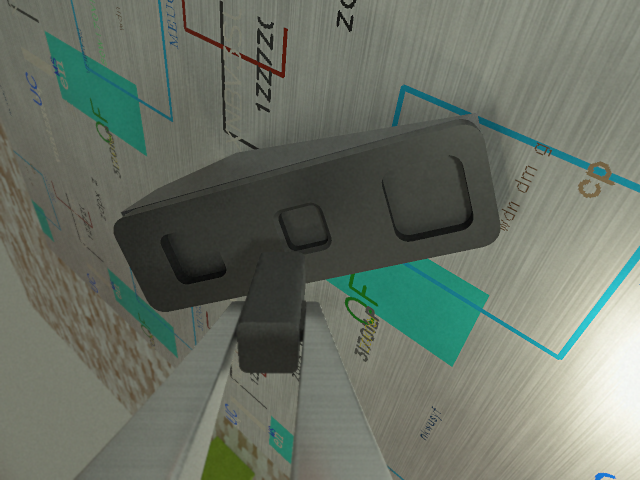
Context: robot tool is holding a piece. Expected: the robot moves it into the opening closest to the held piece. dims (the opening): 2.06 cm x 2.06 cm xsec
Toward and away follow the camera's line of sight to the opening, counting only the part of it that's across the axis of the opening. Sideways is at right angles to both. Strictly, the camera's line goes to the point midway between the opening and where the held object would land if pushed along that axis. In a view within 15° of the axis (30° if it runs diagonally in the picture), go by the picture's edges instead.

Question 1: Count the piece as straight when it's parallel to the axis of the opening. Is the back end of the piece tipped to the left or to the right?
right
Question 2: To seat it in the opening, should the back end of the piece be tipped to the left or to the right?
left
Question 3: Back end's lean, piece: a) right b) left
a
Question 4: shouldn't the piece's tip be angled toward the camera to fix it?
yes
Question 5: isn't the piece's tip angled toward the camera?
no
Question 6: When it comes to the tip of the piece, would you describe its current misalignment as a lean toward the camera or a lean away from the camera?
Away
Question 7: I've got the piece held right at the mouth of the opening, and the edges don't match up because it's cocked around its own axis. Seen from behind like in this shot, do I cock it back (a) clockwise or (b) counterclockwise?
b
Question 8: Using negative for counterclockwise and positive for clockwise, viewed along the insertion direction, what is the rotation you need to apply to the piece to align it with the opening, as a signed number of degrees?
-17.8°
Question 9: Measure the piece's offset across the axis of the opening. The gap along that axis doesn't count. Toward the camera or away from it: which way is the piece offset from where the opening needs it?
Away
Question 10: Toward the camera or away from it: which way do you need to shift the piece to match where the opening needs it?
Toward
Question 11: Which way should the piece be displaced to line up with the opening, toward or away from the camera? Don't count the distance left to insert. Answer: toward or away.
toward
